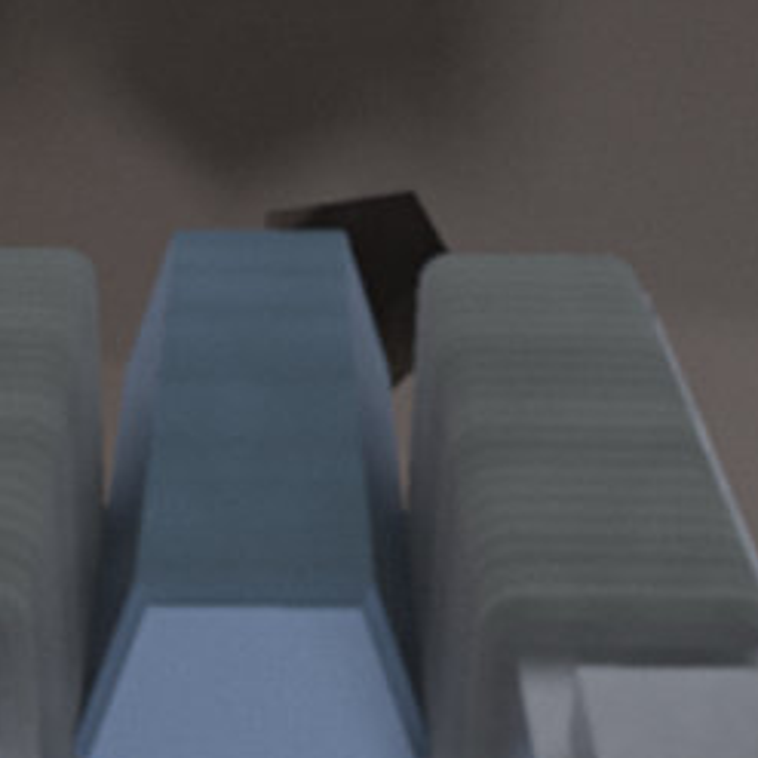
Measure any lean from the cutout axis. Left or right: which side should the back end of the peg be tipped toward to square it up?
Left
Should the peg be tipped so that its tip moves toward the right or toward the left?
Its tip should move toward the right.
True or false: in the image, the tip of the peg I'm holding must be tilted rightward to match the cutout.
True
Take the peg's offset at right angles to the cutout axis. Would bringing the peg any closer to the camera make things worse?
Yes
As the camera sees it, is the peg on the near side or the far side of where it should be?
the near side
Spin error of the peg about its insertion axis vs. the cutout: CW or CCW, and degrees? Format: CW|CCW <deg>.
CW 12.9
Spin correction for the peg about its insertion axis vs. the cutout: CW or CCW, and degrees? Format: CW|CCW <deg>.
CCW 12.9
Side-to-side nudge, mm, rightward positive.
5.1 mm
